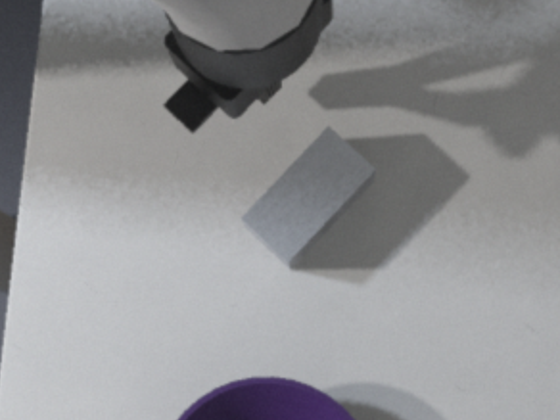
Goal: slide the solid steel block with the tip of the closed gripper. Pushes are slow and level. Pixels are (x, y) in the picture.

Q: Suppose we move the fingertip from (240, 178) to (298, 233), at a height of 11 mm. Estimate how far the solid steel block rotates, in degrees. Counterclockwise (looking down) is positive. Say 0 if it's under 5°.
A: 38
